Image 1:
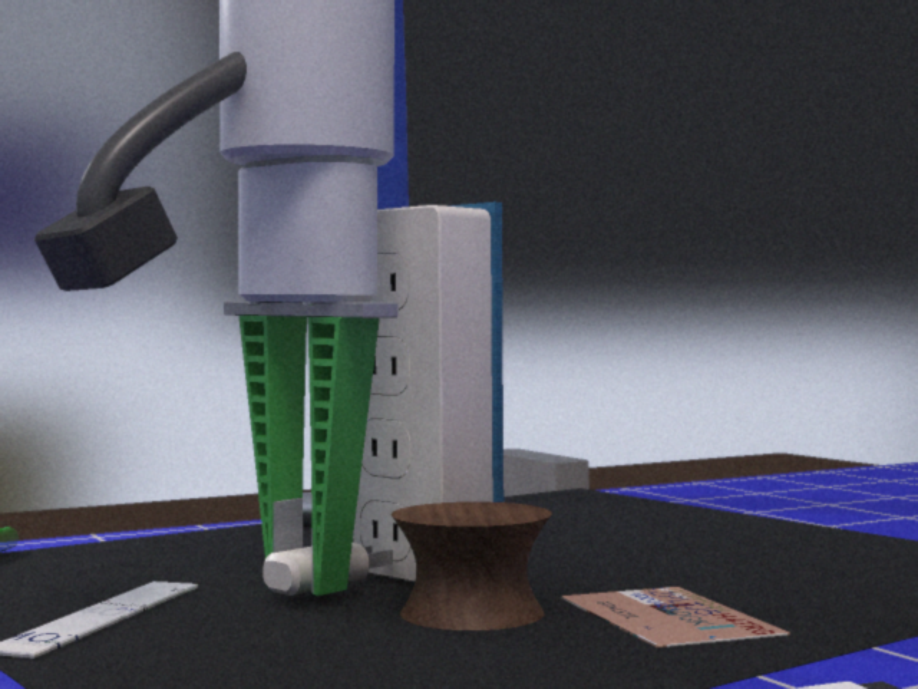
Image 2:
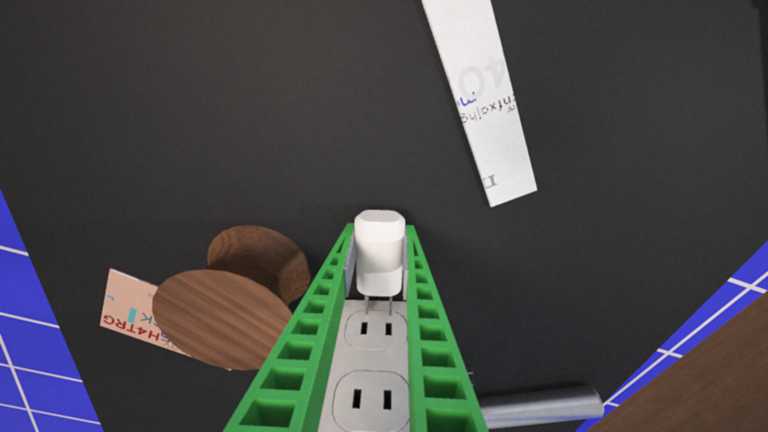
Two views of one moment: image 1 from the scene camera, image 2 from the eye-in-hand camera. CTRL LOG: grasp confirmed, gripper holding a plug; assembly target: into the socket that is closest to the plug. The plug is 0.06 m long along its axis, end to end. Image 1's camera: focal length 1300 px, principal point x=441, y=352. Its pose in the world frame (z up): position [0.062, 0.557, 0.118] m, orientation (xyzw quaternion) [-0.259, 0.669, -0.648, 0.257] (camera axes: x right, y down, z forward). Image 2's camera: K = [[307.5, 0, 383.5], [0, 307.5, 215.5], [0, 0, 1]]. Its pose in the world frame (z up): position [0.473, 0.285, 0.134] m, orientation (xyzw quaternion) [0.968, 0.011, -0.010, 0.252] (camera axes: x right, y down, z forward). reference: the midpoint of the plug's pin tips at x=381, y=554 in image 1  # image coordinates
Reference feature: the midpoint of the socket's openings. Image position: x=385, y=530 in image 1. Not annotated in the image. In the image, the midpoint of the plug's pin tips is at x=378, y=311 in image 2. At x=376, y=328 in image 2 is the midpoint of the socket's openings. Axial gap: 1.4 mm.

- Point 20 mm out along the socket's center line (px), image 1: x=352, y=536
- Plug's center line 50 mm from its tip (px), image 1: x=295, y=571
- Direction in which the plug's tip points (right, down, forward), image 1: [0.68, -0.03, 0.73]
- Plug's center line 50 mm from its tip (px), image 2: x=379, y=234
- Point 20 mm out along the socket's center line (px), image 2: x=376, y=300
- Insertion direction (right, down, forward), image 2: [-0.02, 0.87, 0.49]
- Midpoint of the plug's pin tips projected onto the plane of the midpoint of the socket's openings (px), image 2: x=378, y=313
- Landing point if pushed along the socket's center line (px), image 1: x=384, y=554
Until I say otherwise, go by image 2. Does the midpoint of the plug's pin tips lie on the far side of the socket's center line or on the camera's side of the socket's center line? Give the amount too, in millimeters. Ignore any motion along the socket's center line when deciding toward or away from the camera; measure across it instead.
Far side, 10.5 mm
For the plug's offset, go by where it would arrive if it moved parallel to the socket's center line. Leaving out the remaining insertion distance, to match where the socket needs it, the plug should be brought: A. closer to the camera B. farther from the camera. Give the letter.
A
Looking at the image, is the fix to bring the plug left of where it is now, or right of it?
The fix is to bring it left.
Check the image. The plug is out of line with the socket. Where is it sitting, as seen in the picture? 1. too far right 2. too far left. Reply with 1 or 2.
1
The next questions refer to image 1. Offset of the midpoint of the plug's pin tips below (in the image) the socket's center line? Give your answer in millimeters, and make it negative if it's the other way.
+10.0
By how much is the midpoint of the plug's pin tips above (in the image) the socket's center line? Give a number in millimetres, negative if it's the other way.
-10.0
